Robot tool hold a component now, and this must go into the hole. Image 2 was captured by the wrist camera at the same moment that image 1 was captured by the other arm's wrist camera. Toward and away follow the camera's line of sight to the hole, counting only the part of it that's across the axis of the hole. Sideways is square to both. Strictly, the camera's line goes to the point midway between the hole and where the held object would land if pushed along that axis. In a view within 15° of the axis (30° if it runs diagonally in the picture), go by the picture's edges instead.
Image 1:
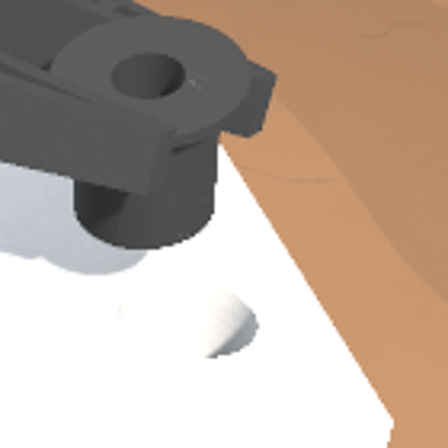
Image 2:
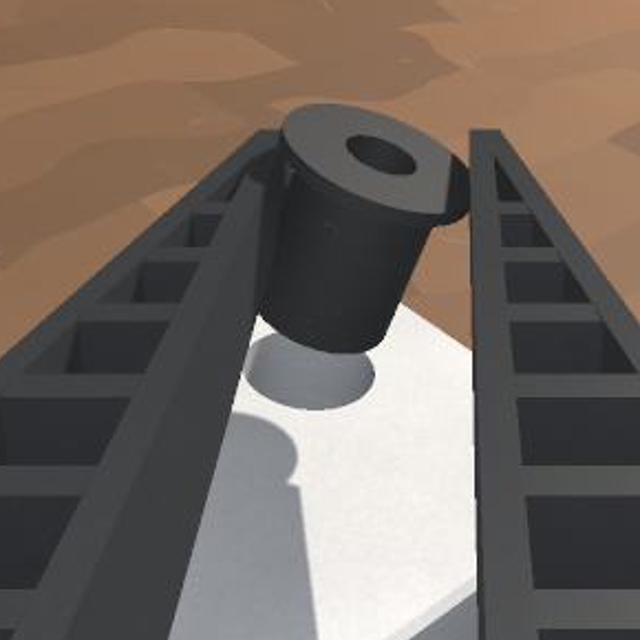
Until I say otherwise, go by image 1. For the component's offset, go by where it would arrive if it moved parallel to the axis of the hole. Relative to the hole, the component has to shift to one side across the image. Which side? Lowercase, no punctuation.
right
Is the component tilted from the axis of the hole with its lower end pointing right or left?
right
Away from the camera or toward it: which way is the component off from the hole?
away
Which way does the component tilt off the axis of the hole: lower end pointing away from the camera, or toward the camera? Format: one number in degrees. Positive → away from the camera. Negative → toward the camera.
11
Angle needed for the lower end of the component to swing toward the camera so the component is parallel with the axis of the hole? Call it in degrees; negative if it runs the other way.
11
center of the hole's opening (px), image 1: (188, 318)
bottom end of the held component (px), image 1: (143, 203)
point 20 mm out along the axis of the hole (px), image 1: (209, 206)
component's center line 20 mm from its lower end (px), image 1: (147, 99)
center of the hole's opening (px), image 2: (309, 367)
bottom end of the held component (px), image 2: (319, 306)
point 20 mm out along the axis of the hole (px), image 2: (326, 250)
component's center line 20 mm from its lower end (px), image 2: (369, 183)
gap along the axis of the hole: 16.8 mm
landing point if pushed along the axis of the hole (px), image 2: (303, 408)
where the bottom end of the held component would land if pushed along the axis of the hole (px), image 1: (128, 295)
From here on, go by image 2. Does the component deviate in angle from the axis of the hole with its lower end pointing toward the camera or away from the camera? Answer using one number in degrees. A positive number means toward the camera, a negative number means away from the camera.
-1
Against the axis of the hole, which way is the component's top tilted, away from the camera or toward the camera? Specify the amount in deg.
toward, 1 degree
